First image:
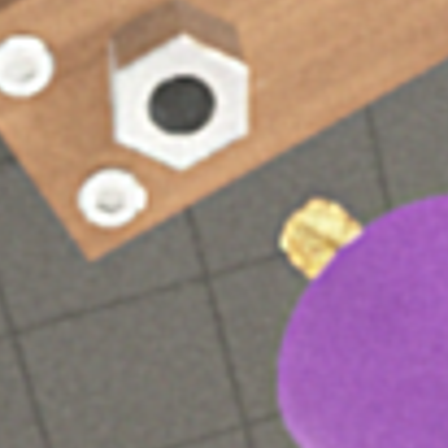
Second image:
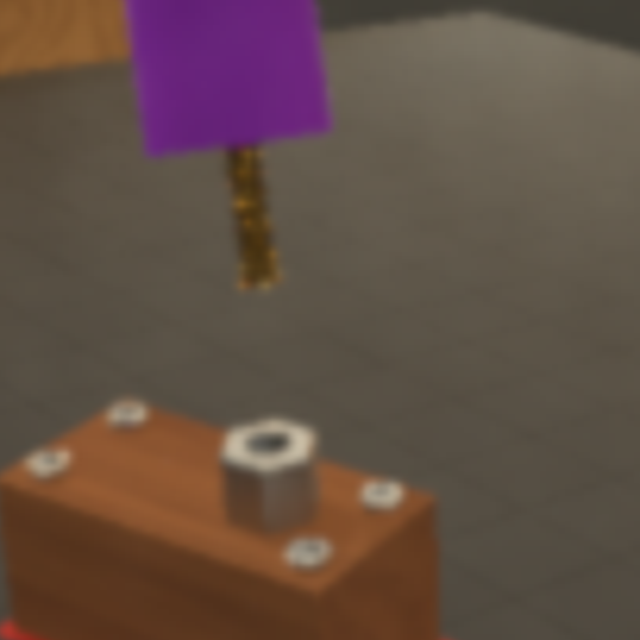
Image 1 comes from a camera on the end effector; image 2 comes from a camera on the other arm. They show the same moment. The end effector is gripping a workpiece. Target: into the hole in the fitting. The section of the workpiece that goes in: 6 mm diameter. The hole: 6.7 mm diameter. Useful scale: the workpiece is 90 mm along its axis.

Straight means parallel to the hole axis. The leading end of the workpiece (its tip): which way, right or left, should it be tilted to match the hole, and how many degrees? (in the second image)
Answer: Left, 4°
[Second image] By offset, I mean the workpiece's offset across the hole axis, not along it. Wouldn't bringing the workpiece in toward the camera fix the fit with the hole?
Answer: Yes
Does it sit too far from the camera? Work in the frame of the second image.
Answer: Yes.
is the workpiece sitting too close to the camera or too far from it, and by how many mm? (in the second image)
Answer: too far from the camera, 11 mm
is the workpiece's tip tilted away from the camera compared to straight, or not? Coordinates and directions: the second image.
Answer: no
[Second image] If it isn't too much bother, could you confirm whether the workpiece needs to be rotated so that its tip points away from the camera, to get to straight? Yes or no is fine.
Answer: Yes
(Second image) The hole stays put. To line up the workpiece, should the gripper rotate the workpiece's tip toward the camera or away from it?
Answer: Rotate the tip 19° away from the camera.
